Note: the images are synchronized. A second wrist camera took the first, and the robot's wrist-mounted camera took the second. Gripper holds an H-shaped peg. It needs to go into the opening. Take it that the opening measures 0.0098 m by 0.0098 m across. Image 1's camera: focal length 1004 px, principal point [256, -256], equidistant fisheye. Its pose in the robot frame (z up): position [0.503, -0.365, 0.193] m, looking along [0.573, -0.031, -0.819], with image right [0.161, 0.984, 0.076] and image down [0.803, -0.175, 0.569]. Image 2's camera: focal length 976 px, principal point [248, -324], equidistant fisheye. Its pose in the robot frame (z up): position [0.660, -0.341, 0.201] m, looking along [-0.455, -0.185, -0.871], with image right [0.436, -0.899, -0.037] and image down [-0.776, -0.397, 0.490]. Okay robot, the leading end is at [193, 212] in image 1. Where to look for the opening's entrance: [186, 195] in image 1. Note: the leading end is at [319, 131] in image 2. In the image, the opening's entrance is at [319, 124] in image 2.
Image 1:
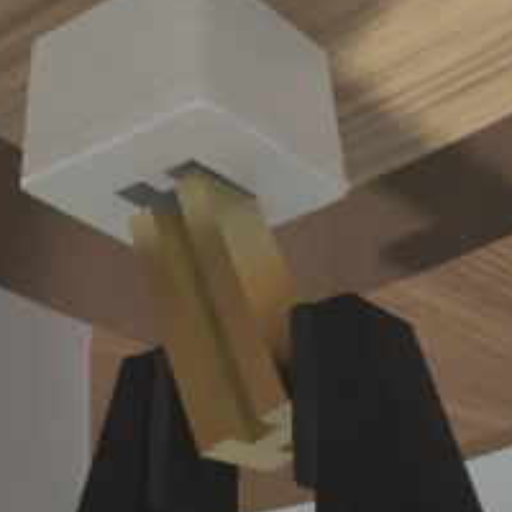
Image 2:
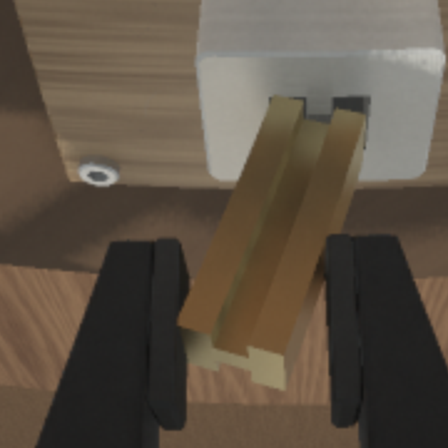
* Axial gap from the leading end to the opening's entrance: 1.5 mm
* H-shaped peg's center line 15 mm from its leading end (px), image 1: [239, 337]
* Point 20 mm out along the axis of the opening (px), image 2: [320, 304]
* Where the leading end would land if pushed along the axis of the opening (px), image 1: [193, 199]
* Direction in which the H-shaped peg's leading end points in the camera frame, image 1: [-0.30, -0.39, 0.87]

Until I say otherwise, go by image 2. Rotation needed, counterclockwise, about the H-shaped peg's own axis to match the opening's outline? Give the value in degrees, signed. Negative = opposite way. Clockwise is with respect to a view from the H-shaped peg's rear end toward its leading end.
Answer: -1

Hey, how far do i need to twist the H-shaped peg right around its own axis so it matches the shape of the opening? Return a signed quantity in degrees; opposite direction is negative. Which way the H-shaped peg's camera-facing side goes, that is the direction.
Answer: 1
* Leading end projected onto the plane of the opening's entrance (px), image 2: [319, 119]

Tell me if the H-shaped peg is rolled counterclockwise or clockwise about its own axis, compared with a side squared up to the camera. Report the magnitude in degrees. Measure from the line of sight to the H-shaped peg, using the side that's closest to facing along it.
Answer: 10° counterclockwise

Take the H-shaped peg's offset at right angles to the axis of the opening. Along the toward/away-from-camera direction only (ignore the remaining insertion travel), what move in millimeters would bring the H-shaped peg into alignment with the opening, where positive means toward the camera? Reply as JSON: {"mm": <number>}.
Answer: {"mm": -1.0}

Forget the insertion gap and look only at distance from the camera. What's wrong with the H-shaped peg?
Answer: Too close to the camera.
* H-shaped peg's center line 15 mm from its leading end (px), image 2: [271, 258]

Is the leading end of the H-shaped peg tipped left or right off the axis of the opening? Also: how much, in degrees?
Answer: 17° right

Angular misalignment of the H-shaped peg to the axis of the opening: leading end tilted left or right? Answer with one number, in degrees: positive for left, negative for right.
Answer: -17
